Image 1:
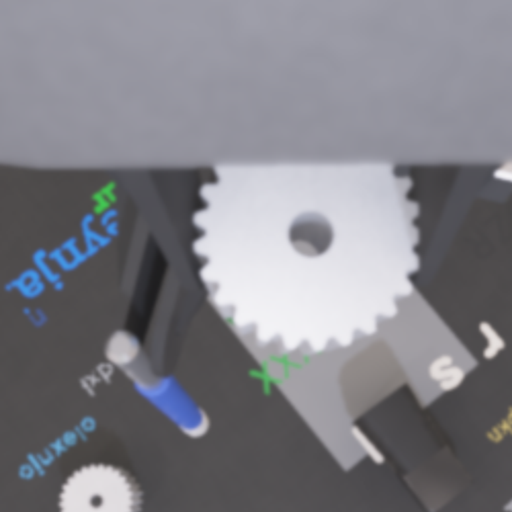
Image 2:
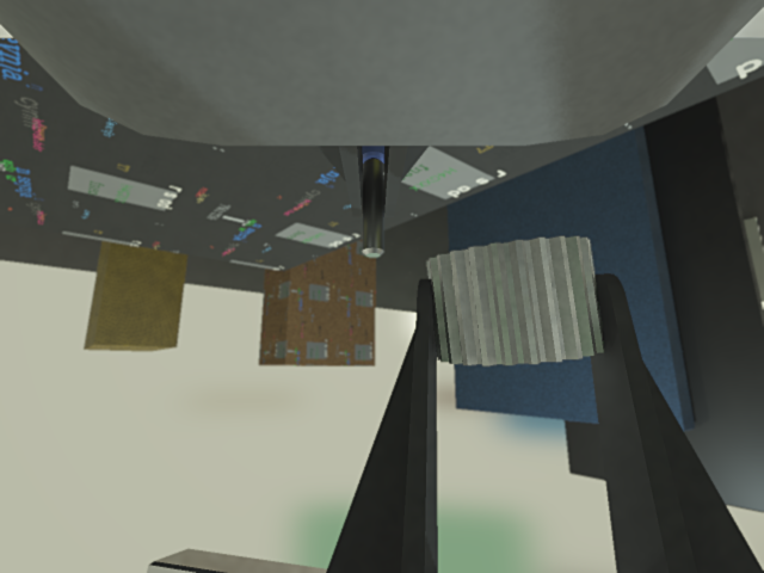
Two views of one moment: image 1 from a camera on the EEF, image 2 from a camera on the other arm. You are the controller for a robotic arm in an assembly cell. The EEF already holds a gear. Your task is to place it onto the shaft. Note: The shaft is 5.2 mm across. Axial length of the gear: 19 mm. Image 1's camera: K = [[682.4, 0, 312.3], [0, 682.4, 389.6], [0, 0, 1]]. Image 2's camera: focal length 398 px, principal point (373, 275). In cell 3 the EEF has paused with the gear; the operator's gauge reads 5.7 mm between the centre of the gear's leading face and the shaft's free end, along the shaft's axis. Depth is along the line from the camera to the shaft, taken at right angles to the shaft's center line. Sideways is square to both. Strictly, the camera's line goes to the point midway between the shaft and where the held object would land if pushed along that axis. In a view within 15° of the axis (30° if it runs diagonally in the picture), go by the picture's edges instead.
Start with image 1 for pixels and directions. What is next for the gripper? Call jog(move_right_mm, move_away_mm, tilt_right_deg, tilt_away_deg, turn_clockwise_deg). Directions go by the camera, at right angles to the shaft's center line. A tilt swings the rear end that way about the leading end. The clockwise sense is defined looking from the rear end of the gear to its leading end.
jog(-30.6, -1.6, 1, 12, 0)
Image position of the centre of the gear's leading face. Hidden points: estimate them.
(299, 260)
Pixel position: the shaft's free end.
(120, 345)
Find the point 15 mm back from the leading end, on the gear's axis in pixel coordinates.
(308, 240)
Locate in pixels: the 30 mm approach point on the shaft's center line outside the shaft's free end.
(56, 280)
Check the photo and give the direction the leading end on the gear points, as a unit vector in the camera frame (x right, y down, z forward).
[-0.09, -0.02, 1.00]
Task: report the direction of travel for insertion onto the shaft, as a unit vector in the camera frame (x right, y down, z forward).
[-0.04, 0.18, 0.98]
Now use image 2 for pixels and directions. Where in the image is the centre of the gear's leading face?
(503, 252)
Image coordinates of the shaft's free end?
(373, 255)
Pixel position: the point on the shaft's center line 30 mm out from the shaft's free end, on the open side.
(373, 385)
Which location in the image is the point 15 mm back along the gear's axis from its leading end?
(513, 331)
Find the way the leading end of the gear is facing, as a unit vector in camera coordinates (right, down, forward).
[-0.10, -0.99, 0.10]
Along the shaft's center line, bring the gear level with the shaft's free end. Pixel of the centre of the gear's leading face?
(500, 225)
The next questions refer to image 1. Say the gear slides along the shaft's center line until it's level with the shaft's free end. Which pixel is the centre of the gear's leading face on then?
(299, 273)
